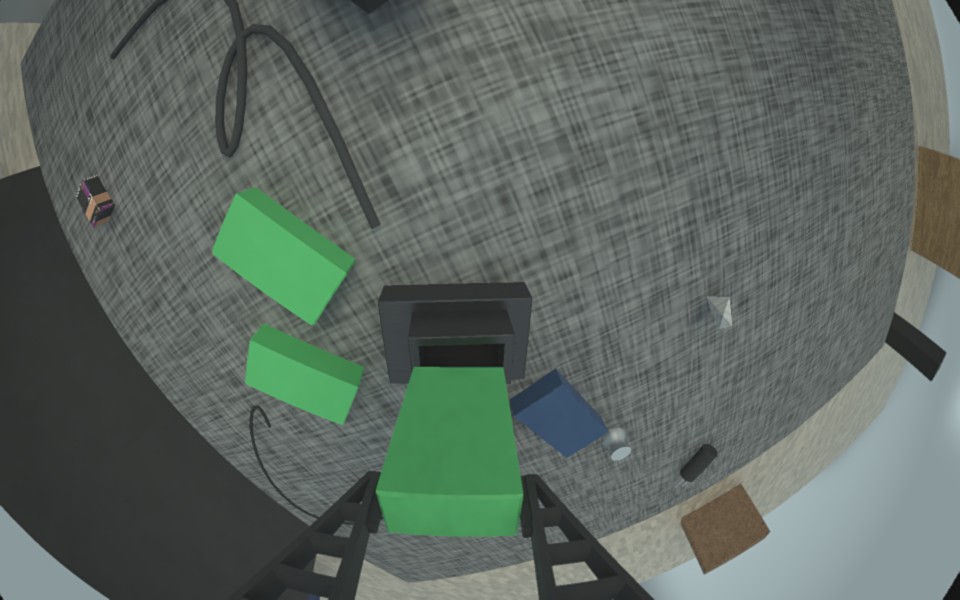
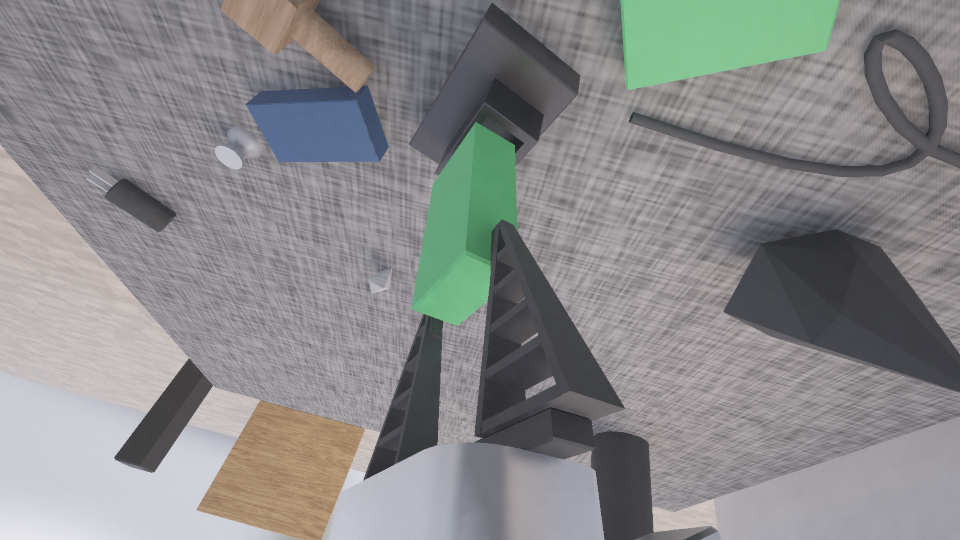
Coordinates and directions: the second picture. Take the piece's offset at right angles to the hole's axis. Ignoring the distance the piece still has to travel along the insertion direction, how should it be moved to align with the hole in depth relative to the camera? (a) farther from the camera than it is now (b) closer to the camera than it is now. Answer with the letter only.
a
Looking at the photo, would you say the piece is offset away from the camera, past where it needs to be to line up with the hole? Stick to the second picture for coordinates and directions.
No
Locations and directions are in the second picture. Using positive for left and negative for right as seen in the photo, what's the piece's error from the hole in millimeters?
+3.8 mm
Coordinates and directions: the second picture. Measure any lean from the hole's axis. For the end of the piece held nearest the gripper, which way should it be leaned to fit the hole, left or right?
left
